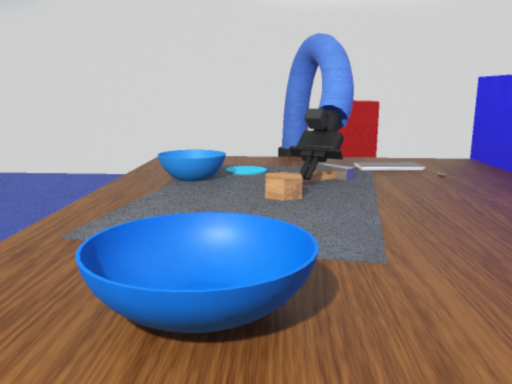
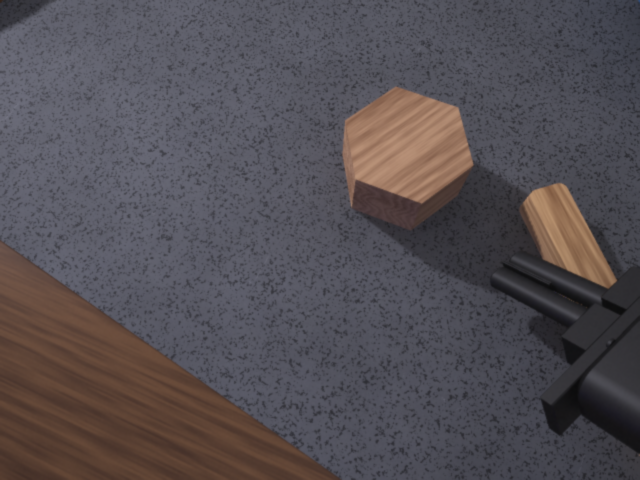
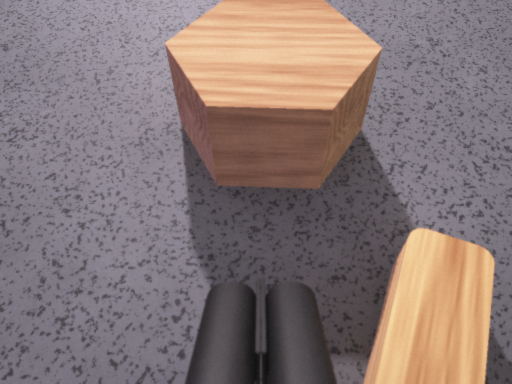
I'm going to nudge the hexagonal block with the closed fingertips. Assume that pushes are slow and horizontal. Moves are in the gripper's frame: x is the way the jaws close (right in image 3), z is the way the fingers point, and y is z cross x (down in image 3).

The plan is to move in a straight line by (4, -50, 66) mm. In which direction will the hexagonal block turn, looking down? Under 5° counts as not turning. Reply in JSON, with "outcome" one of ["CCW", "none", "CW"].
{"outcome": "none"}

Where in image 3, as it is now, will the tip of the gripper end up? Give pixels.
(270, 83)

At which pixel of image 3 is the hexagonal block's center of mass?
(271, 89)

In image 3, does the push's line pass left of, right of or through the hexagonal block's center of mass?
Through it
